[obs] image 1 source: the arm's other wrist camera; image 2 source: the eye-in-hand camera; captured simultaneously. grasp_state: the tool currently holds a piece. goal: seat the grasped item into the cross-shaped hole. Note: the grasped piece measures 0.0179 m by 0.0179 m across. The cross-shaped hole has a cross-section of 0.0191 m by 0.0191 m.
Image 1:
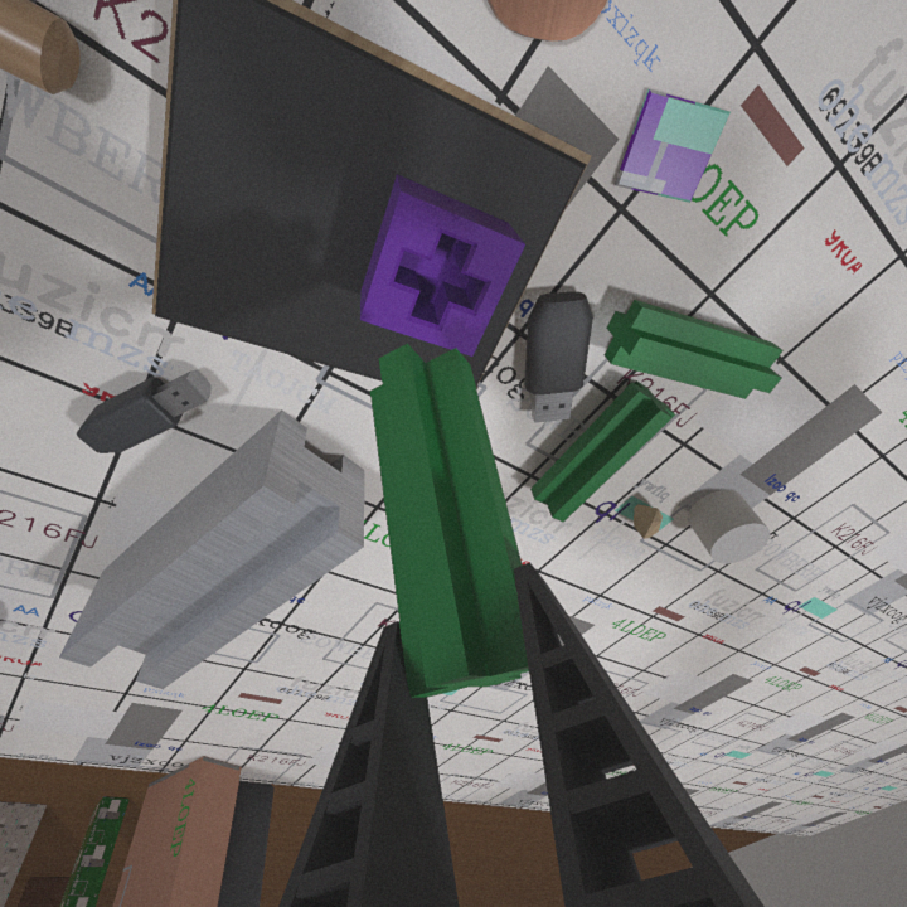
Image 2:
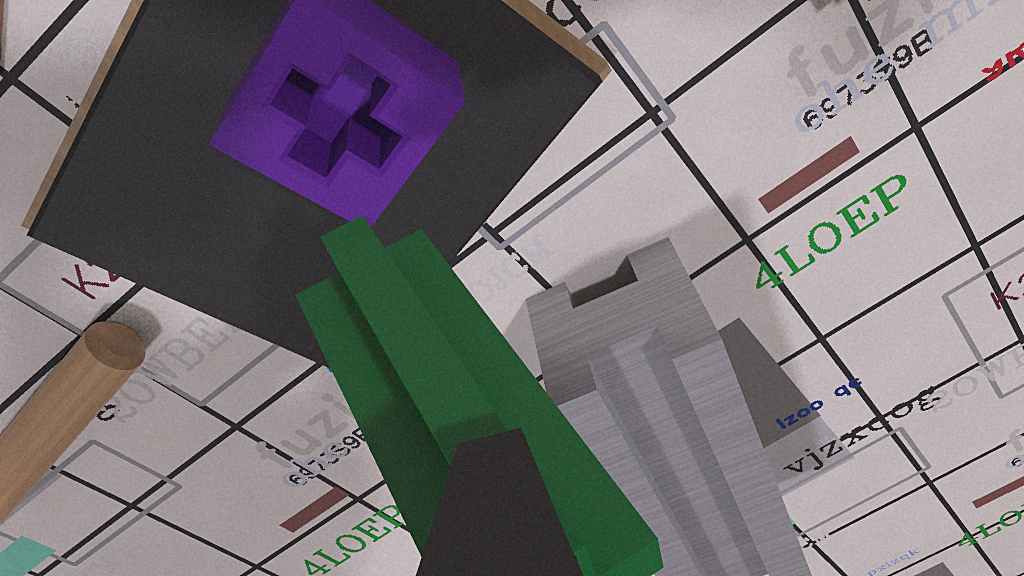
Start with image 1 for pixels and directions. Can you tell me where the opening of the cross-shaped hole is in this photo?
(440, 283)
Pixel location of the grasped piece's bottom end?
(419, 377)
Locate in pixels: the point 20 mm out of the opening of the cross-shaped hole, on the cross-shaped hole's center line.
(452, 321)
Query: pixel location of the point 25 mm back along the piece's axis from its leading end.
(443, 501)
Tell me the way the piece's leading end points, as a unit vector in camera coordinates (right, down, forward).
[-0.18, -0.85, 0.49]
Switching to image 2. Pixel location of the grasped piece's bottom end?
(367, 276)
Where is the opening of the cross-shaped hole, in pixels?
(337, 123)
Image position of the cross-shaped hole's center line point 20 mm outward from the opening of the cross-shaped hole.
(328, 187)
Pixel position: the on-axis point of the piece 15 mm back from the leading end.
(410, 347)
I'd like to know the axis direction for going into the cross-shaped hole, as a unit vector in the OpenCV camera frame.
[-0.12, -0.59, 0.80]
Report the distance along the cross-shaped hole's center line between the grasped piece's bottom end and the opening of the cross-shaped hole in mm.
28.8 mm
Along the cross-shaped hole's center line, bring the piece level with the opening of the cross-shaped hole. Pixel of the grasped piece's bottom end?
(372, 171)
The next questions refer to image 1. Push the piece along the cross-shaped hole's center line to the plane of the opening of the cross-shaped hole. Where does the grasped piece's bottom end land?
(409, 313)
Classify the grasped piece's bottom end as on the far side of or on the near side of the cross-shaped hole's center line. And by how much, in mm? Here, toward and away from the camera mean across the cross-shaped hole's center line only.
far side, 5.1 mm
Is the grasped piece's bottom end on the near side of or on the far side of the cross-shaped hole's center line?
far side
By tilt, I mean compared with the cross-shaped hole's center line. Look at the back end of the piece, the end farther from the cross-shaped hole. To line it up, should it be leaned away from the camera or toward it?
Toward it
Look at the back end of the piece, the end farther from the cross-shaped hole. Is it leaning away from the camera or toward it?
Away
